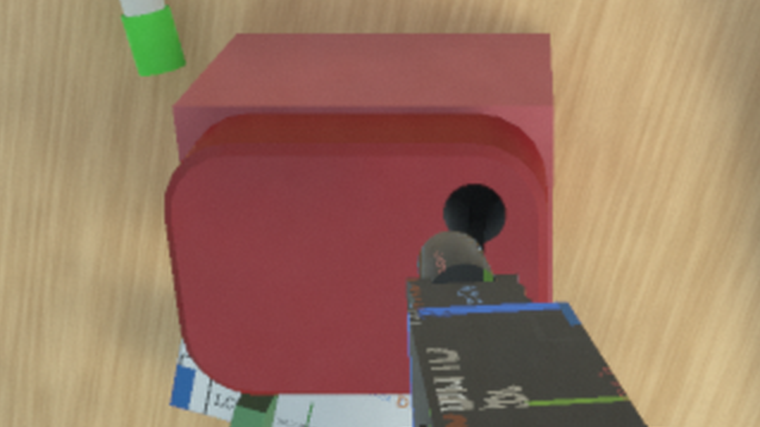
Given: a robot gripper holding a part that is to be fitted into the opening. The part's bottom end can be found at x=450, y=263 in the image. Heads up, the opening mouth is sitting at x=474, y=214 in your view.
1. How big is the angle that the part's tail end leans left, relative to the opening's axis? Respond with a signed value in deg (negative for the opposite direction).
-6.9
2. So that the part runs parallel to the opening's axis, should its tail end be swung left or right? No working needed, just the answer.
left
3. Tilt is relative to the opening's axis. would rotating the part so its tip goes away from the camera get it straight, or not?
no
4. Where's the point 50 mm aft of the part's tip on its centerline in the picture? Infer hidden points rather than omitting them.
x=487, y=361
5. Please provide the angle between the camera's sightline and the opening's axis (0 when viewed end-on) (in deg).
19.0 deg
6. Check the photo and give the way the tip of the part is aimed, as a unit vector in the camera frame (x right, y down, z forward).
[-0.14, -0.38, 0.91]
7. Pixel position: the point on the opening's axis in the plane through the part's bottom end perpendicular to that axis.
x=469, y=264
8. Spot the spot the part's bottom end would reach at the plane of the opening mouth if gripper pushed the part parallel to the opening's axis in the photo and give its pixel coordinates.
x=458, y=213
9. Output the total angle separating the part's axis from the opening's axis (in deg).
11.2 deg
